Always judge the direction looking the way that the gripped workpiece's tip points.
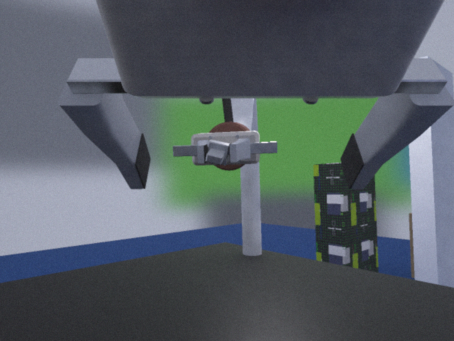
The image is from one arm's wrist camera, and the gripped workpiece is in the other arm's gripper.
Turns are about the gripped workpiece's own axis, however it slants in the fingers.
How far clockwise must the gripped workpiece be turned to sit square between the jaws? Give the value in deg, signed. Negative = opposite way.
15

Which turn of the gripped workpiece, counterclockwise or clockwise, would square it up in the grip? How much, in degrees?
clockwise, 15°
